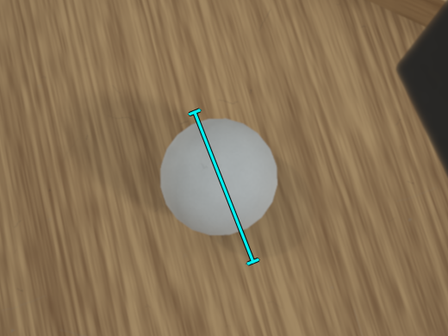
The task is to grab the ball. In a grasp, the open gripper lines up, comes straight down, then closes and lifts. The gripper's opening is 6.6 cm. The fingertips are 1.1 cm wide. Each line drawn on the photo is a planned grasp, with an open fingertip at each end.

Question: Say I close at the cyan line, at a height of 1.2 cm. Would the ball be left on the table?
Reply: No.
